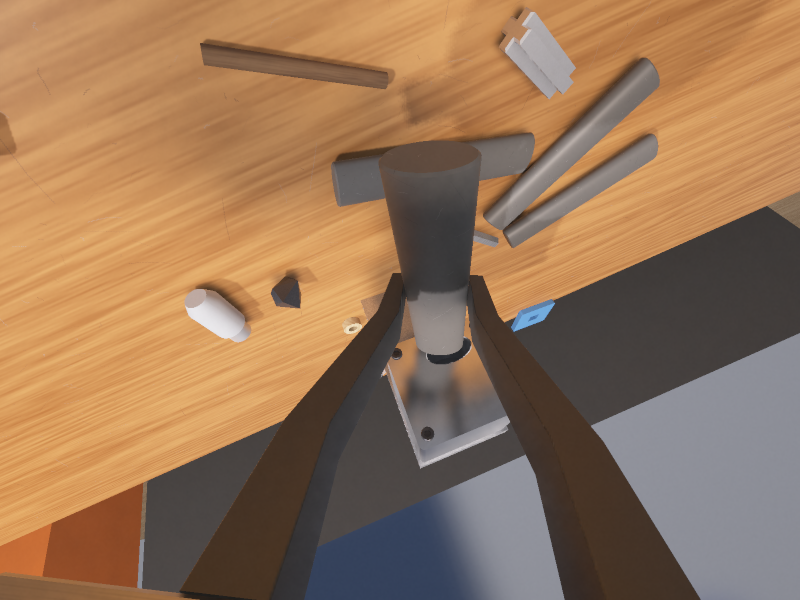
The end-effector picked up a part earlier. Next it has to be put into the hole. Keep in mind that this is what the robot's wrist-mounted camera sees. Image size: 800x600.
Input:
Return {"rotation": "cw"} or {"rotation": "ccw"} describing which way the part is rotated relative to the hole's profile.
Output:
{"rotation": "cw"}

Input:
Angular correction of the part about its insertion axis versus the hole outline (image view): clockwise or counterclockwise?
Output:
counterclockwise

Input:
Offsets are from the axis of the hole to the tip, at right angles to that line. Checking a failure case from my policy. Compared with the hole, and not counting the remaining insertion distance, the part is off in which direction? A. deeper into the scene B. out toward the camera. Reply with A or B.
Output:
A

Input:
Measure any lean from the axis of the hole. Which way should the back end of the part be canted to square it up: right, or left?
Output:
It should be canted right.

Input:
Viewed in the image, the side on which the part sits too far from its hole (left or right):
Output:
Left

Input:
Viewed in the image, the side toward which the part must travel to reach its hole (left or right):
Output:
Right

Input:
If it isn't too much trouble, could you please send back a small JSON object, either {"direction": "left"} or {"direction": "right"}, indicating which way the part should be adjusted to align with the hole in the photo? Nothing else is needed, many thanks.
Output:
{"direction": "right"}
